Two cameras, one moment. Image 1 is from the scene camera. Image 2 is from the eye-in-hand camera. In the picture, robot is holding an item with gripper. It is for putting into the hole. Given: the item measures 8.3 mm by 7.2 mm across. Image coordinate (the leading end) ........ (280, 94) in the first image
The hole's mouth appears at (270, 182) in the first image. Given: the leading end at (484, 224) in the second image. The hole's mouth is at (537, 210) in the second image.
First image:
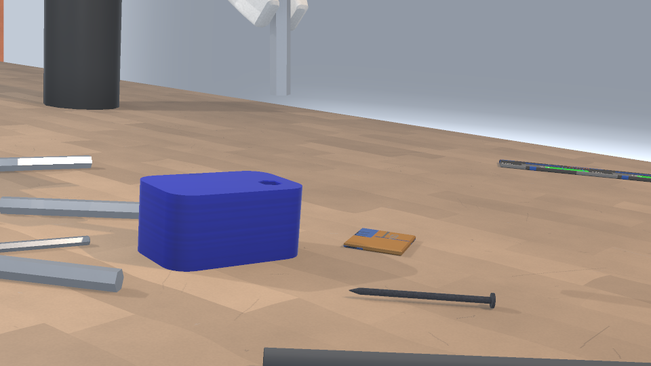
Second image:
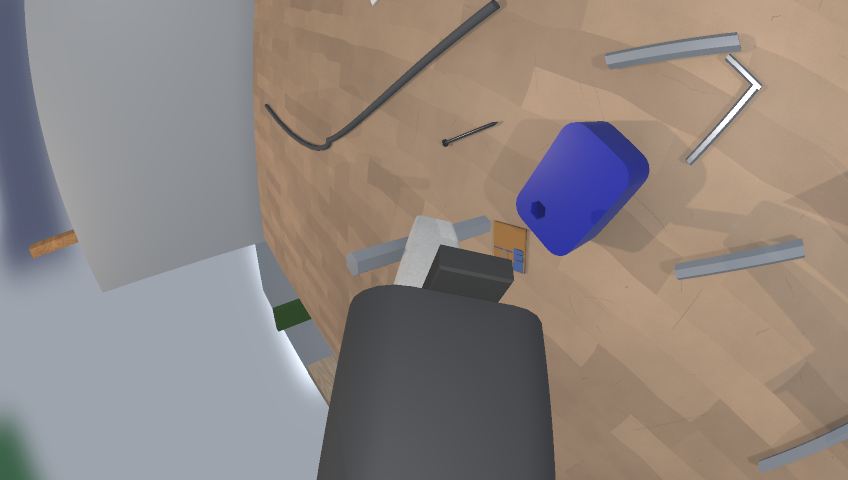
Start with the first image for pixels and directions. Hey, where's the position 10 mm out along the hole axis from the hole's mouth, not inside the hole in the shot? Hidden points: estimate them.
(271, 158)
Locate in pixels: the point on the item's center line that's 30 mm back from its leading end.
(280, 18)
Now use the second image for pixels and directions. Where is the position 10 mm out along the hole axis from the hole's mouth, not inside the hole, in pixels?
(525, 214)
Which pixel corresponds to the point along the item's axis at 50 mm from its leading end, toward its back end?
(389, 253)
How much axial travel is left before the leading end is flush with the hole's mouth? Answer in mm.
37 mm
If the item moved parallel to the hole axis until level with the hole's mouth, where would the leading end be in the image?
(533, 206)
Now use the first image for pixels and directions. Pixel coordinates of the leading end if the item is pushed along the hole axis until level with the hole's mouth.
(274, 183)
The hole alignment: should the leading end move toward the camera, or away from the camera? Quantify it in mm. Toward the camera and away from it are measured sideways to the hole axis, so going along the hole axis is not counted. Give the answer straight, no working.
away, 2 mm
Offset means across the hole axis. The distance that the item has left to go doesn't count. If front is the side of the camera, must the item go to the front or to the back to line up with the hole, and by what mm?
To the back, 2 mm.
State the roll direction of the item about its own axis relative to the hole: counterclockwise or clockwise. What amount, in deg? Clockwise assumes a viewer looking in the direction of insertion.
counterclockwise, 4°
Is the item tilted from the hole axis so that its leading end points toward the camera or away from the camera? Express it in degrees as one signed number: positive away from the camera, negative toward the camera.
2
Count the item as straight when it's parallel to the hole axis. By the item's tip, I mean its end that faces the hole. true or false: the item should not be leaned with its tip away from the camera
true
